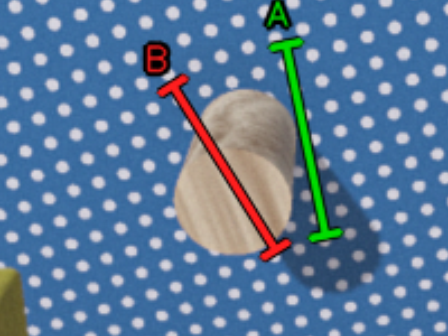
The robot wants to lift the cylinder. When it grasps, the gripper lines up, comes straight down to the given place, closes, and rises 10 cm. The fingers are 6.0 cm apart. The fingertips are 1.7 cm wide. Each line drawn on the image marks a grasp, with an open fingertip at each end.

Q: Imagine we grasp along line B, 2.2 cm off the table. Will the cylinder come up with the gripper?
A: Yes
